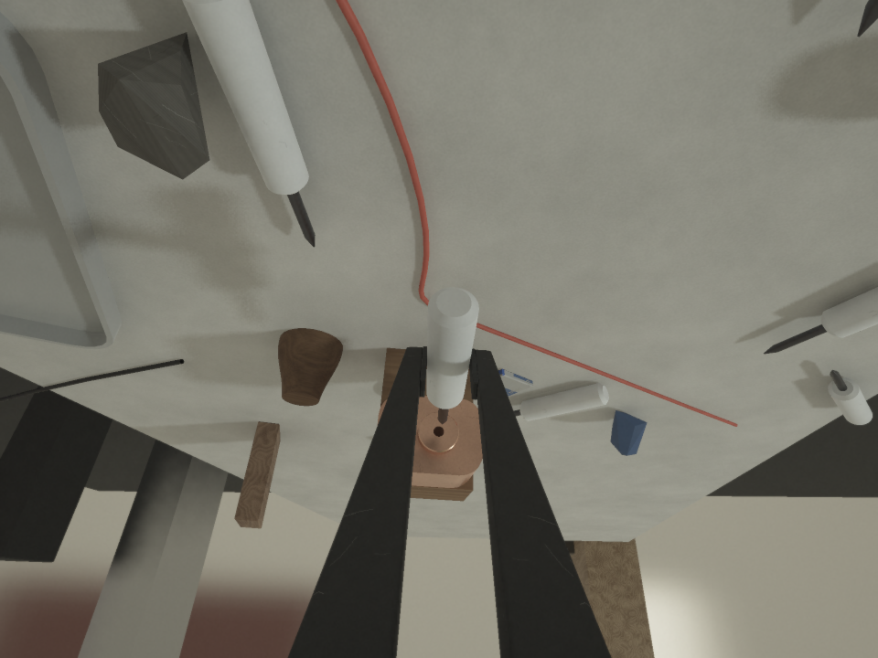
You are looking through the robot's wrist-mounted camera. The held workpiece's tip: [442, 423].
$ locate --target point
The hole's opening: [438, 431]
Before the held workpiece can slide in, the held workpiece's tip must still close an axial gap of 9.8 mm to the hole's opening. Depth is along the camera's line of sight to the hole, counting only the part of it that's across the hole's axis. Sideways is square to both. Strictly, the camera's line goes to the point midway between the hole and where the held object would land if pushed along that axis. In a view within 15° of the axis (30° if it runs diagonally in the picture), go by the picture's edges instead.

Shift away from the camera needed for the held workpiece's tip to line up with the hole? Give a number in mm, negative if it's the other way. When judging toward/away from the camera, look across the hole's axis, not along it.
0.1

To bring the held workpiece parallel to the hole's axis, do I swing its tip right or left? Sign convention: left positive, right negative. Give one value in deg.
5

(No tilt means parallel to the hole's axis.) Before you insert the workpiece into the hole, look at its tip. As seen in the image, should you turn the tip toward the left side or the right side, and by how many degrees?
The left side, 5 degrees
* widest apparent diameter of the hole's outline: 11 px
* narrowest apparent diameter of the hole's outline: 10 px
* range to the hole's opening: 19.1 cm
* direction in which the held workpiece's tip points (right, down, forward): [-0.03, 0.54, 0.84]
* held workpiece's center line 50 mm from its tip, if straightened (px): [463, 367]
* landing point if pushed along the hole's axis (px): [439, 431]
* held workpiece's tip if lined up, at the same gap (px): [441, 423]
